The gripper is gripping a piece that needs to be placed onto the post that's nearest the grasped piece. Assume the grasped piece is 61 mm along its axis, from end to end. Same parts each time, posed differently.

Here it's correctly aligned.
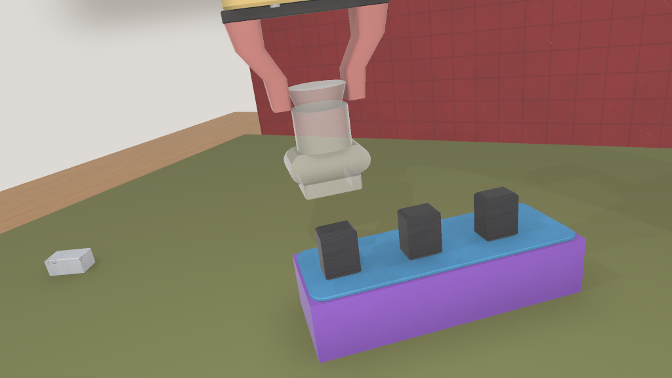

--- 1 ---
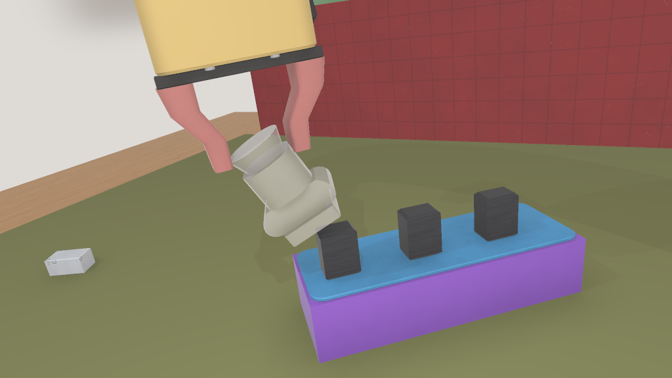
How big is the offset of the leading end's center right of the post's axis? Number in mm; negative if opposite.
-11.3
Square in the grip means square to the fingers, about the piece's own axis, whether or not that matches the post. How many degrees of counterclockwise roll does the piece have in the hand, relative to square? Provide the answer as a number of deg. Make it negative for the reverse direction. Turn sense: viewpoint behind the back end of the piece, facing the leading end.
-18.1
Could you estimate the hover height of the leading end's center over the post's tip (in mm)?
8.5

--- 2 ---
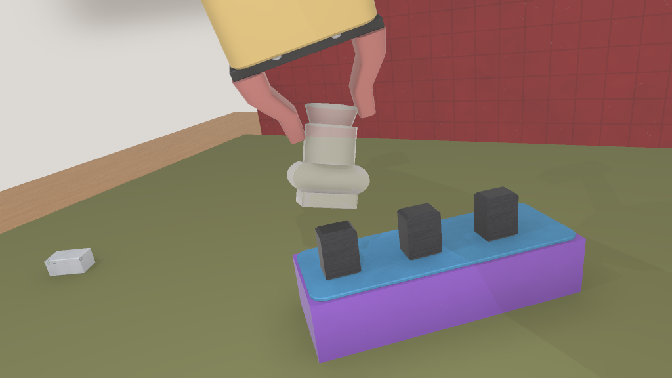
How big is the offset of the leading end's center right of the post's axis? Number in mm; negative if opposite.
-4.1
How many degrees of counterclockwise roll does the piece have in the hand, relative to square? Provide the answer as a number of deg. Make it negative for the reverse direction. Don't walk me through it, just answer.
11.9
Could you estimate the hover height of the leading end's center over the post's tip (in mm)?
13.7

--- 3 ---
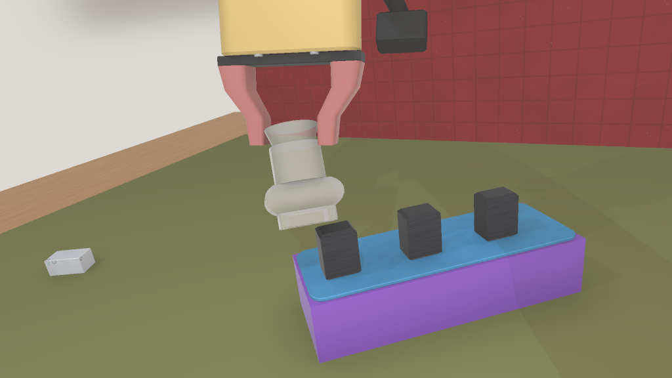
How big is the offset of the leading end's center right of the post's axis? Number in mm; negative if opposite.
-16.5
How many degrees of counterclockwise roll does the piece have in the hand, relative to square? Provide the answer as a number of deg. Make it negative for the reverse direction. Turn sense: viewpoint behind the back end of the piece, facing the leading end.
21.3
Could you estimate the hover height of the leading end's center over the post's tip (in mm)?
6.8

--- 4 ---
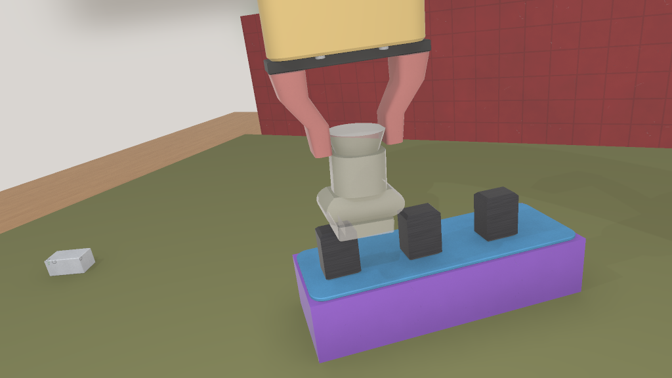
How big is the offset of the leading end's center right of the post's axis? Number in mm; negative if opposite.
15.9
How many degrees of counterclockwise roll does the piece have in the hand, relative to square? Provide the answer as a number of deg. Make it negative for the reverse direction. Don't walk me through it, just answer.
0.0
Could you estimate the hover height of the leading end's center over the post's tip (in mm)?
1.0

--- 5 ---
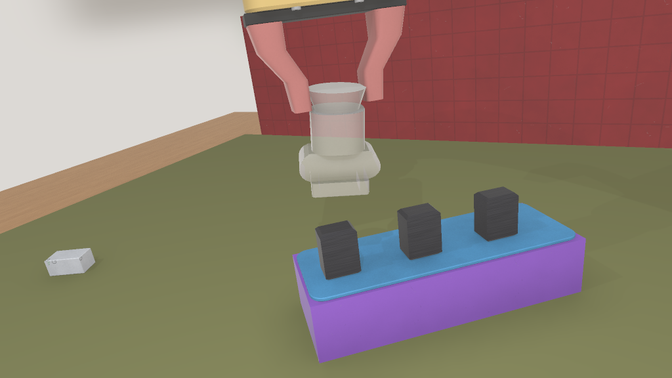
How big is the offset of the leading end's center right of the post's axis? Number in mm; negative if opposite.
5.5
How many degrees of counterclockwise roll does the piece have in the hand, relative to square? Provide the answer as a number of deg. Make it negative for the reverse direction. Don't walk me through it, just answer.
-9.6
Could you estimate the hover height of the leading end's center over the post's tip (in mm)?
24.5

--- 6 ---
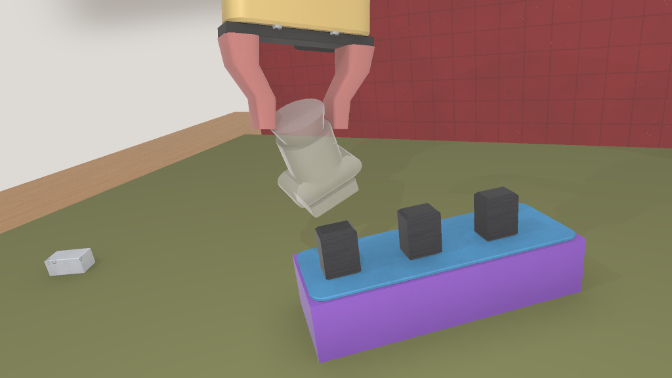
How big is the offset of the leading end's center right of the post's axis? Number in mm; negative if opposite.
-2.1
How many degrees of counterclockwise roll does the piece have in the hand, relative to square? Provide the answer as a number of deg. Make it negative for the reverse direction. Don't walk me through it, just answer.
5.8
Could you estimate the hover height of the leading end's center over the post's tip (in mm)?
17.0

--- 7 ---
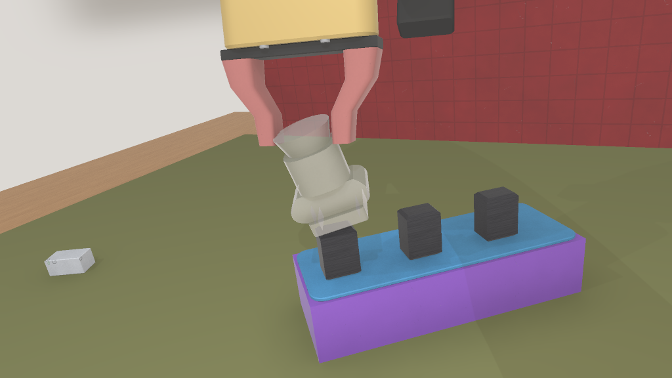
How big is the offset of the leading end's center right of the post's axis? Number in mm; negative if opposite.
4.7
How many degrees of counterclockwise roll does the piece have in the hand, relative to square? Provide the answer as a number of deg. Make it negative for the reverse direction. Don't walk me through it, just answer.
13.3
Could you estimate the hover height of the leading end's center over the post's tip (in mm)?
8.7
